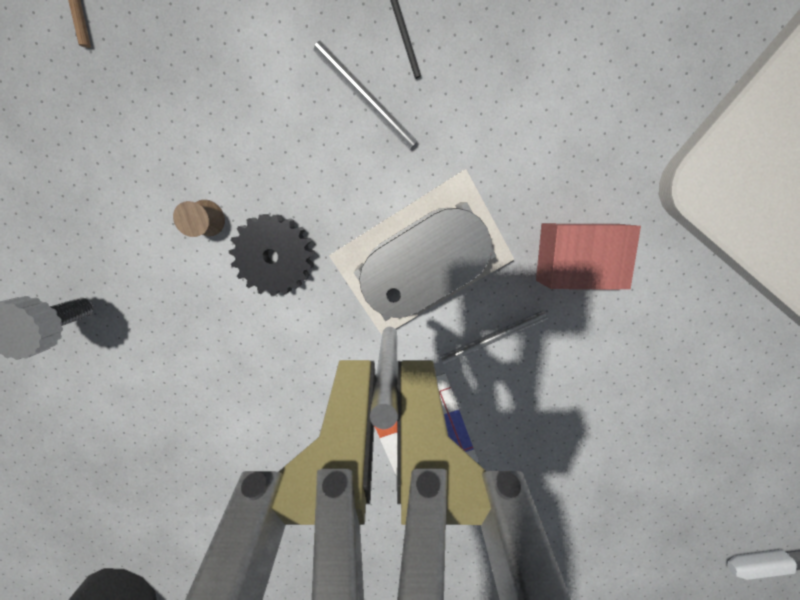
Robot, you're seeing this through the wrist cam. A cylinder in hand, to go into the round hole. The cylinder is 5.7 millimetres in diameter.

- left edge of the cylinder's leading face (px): (382, 333)
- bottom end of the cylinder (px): (389, 333)
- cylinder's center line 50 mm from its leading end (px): (385, 387)
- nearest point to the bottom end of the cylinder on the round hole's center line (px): (391, 317)
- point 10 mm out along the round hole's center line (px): (393, 300)

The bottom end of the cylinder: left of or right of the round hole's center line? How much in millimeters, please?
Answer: left, 0.4 mm

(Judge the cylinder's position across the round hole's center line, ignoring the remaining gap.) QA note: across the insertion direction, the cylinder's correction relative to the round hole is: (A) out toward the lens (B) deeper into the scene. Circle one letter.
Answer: A

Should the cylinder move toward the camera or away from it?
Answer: toward

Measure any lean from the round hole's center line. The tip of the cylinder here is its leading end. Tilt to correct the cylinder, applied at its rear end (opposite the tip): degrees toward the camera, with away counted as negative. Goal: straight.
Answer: -5°

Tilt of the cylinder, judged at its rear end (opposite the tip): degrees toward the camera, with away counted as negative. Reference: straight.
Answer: 5°
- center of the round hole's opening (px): (393, 295)
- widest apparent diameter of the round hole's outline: 15 px
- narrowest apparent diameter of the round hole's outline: 15 px
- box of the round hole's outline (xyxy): [385, 288, 401, 302]
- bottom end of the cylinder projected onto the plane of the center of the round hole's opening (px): (391, 308)
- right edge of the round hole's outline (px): (401, 296)
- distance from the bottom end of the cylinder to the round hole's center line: 6.6 mm
